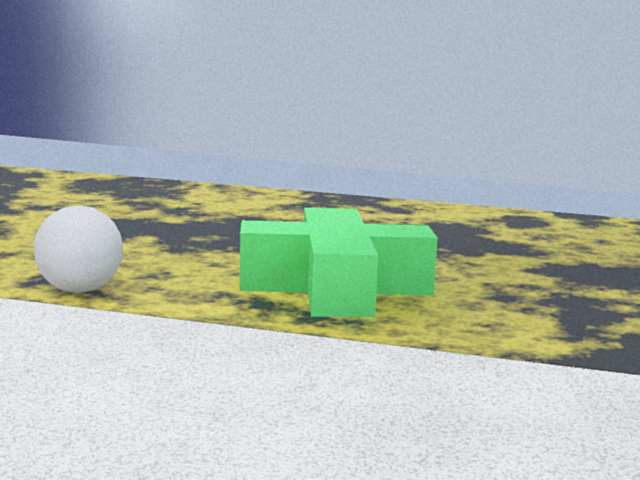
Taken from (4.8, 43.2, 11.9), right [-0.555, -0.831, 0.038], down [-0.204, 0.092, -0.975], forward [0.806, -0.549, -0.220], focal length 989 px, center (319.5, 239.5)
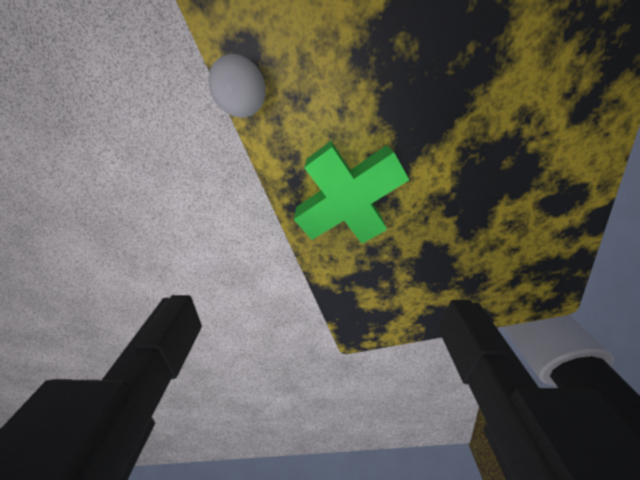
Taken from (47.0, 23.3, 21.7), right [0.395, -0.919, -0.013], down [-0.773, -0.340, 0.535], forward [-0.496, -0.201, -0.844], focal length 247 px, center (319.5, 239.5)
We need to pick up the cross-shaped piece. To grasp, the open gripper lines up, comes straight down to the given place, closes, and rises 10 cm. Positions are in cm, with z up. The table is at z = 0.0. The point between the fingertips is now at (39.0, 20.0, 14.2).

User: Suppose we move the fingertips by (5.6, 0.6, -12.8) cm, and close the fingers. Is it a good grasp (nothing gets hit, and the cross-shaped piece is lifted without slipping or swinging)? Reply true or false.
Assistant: false

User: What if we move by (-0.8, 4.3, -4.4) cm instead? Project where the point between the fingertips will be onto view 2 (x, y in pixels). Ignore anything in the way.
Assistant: (247, 241)

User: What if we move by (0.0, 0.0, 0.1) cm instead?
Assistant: (320, 315)

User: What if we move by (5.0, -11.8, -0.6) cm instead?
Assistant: (599, 307)

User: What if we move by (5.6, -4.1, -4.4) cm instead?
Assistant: (437, 201)
